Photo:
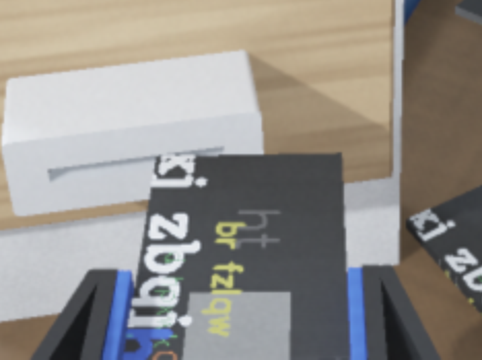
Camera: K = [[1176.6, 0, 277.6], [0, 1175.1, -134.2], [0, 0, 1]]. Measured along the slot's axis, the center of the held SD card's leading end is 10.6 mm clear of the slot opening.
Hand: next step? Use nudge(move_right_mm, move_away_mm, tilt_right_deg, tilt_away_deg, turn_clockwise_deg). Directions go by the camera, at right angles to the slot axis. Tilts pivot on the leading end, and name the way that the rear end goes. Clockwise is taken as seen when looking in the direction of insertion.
nudge(-14.9, 7.8, 9, 2, 0)
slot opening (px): (136, 164)
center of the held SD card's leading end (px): (249, 159)
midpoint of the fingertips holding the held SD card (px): (242, 303)
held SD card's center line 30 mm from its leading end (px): (237, 350)
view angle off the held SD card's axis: 41 degrees
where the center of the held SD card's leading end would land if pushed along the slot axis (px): (239, 106)
